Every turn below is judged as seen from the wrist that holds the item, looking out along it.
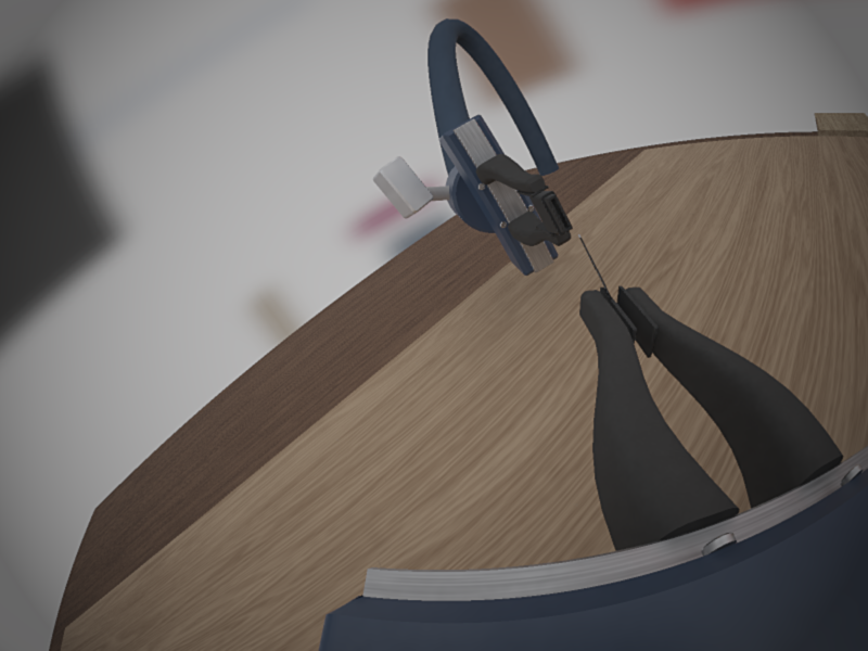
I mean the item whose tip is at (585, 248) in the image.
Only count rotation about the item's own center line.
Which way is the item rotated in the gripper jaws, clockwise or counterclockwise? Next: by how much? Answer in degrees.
28 degrees counterclockwise

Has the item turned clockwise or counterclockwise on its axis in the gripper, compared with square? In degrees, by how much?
28 degrees counterclockwise

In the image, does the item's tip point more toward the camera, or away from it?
away
